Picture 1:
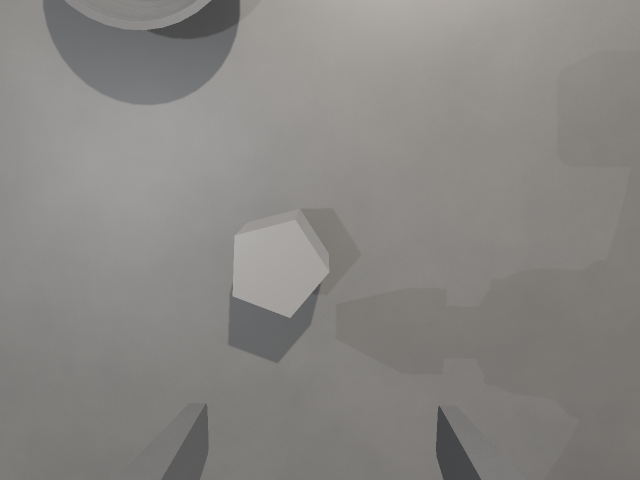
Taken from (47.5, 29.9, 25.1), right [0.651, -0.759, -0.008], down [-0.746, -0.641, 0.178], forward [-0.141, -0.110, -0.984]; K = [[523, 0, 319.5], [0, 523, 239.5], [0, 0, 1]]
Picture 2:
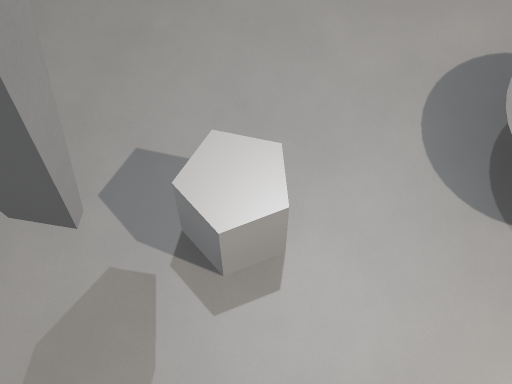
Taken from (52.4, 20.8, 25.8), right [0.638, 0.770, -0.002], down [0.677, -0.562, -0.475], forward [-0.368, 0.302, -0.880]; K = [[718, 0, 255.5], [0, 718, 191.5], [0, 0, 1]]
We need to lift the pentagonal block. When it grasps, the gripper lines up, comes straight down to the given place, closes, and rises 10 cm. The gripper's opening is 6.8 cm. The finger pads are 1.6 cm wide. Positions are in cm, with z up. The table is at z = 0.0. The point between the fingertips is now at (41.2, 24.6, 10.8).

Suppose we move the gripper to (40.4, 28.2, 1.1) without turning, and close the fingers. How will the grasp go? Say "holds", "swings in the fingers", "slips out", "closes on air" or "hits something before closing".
holds
